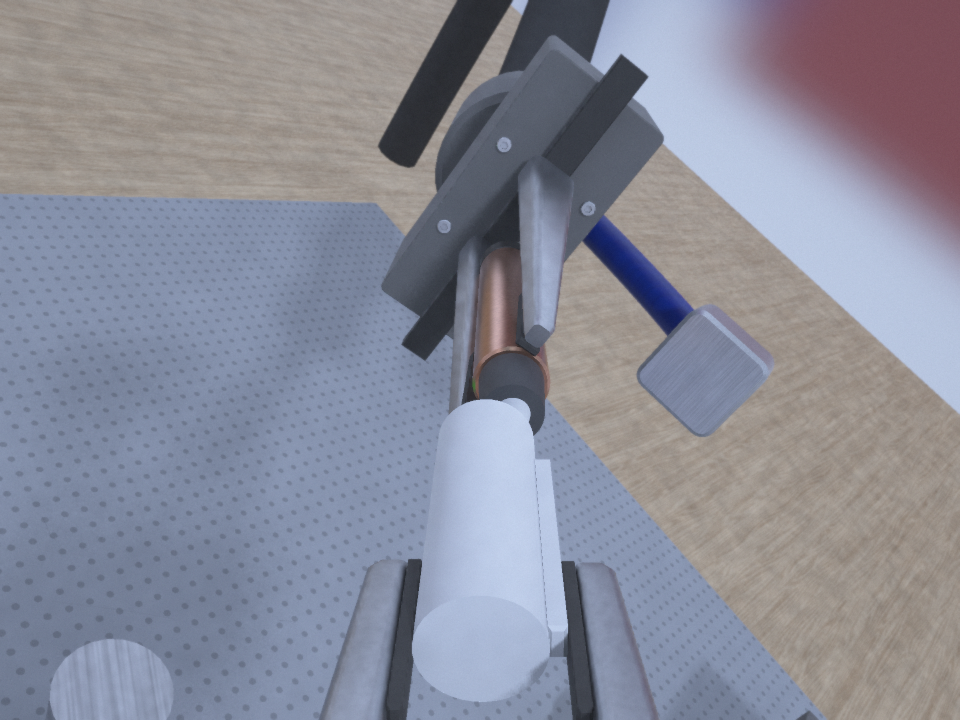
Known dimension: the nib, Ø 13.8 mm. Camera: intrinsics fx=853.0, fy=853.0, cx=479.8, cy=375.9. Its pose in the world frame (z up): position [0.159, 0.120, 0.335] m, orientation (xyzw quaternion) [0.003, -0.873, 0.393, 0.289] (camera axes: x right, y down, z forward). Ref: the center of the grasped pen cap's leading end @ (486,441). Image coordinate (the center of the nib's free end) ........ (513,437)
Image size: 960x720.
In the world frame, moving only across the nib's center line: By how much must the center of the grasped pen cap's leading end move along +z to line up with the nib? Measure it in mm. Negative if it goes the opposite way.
2.3
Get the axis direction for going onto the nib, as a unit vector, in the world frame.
[-0.39, -0.90, -0.21]
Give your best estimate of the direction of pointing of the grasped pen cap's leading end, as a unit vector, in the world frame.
[-0.37, -0.91, -0.17]
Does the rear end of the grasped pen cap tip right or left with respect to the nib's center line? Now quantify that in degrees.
0°
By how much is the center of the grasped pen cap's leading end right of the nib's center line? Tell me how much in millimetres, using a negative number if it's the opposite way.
-4.9
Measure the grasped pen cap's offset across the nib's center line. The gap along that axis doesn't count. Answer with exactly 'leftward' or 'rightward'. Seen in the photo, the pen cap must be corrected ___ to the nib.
rightward
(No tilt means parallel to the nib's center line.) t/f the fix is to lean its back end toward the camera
true
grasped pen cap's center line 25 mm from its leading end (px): (484,522)
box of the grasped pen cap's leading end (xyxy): [438, 398, 533, 481]
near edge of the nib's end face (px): (513,426)
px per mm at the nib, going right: 5.5
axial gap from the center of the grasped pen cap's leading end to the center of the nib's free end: 2.2 mm
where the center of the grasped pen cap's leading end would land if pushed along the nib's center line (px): (486,435)
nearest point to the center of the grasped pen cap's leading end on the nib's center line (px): (513,442)
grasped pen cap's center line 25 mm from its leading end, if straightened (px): (484,516)
